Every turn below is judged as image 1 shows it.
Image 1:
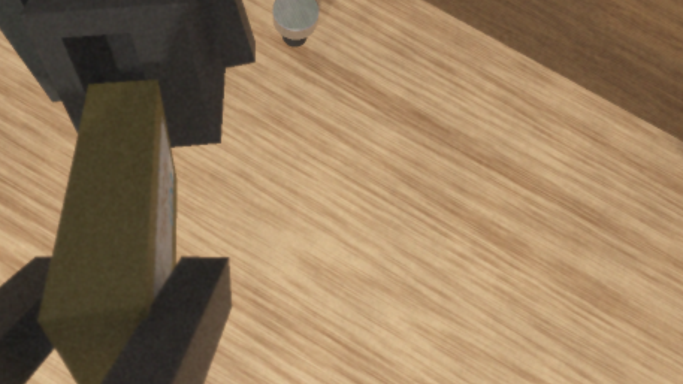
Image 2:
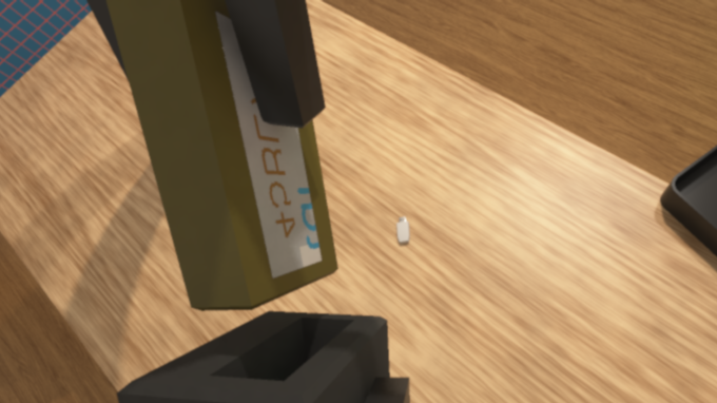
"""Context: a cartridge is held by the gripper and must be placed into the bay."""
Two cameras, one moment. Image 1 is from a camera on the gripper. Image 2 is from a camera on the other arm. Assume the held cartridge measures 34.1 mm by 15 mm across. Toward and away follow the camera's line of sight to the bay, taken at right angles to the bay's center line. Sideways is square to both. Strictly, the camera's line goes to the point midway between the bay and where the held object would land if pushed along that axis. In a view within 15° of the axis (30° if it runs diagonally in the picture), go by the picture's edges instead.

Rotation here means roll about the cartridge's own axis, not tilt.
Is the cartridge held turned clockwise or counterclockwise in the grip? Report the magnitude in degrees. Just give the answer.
Clockwise, 5°

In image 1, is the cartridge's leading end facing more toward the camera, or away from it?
Away
